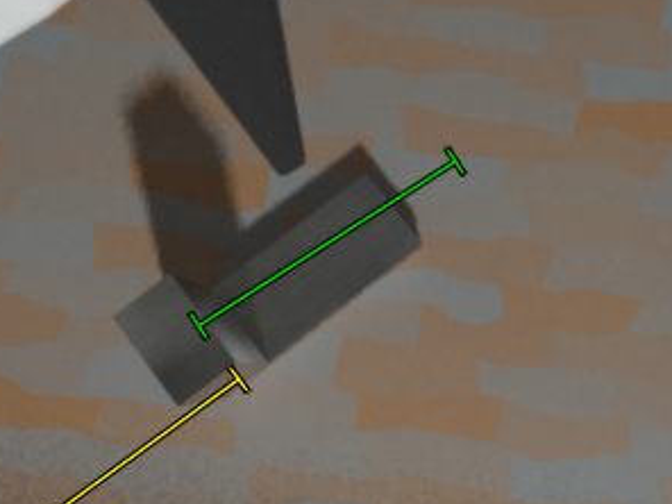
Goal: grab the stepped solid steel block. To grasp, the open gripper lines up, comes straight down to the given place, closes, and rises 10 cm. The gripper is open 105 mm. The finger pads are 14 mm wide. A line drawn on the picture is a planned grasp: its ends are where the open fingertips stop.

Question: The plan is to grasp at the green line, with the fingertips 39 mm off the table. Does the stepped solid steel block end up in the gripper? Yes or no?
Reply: No
